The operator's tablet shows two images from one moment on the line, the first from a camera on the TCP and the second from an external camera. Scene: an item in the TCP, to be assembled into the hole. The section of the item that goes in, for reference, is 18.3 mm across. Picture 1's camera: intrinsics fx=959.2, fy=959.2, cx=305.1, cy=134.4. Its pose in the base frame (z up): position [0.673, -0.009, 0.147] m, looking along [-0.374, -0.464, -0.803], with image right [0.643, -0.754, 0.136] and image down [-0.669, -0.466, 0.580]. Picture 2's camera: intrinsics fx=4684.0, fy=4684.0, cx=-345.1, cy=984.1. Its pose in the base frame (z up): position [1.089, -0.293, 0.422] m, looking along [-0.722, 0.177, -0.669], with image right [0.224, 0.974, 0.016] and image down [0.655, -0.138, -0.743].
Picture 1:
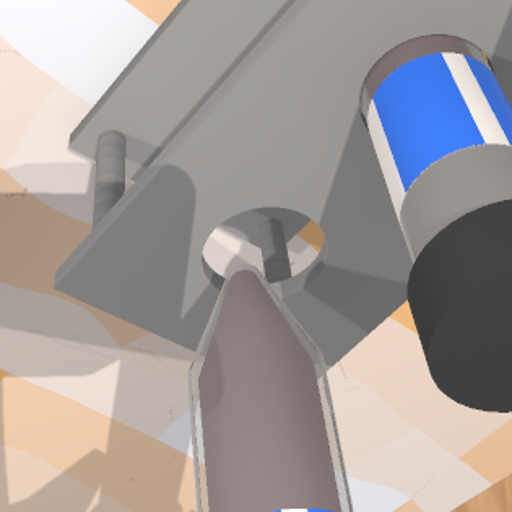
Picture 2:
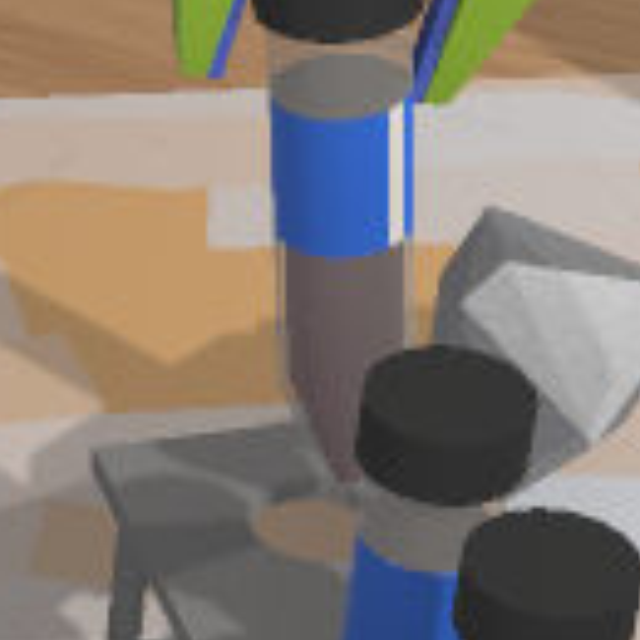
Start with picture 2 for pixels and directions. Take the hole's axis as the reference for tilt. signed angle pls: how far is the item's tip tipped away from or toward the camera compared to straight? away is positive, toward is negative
-3°
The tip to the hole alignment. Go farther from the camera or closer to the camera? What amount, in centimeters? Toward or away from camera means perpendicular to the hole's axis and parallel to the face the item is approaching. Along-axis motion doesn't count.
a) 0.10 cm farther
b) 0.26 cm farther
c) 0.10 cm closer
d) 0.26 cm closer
d
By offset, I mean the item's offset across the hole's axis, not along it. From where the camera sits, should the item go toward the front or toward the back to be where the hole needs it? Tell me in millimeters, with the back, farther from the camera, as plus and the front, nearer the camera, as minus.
-2.6 mm
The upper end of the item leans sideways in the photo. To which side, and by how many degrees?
Left, 8°
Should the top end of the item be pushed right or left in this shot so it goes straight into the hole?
Right.
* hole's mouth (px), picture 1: (265, 256)
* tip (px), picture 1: (243, 274)
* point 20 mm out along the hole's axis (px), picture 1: (280, 357)
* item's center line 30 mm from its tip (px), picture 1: (269, 465)
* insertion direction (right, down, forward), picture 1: [-0.14, -0.58, 0.80]
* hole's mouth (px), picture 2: (318, 519)
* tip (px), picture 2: (348, 480)
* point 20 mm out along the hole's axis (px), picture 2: (334, 399)
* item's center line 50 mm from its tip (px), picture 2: (342, 155)
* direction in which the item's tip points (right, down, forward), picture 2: [0.11, 0.78, 0.61]
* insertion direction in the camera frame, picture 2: [-0.02, 0.74, 0.67]
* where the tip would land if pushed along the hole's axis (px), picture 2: (344, 511)
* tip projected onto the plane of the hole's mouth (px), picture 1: (240, 249)
